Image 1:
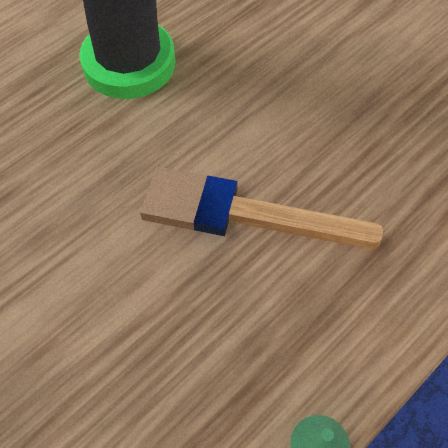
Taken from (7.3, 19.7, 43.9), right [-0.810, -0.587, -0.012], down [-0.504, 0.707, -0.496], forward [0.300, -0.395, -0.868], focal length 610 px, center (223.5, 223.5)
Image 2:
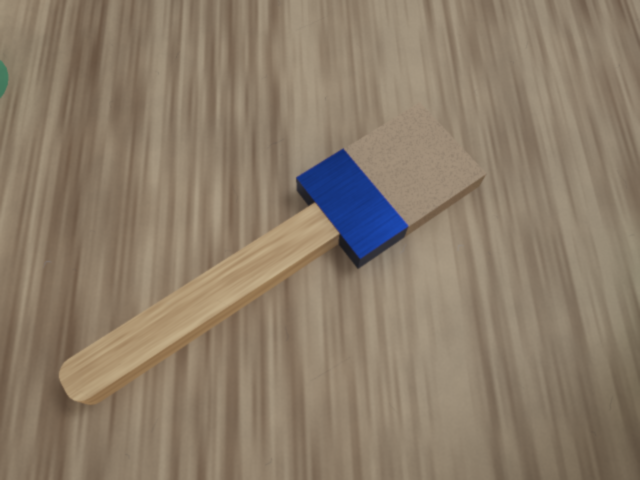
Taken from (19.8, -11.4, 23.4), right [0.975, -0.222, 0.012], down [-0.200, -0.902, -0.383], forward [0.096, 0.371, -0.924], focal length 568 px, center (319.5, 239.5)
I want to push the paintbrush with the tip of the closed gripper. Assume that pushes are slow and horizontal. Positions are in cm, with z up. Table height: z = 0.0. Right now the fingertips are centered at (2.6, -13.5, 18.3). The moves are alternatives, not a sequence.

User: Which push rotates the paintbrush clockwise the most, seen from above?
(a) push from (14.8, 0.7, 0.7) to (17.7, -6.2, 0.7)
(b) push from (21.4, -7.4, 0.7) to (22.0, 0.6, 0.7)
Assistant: (b)

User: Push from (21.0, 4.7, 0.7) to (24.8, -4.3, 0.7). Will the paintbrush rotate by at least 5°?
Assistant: Yes

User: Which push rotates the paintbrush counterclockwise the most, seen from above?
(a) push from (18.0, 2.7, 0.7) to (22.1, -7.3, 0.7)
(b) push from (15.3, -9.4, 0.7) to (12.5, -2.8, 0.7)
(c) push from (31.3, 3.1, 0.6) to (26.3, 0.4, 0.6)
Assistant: (a)
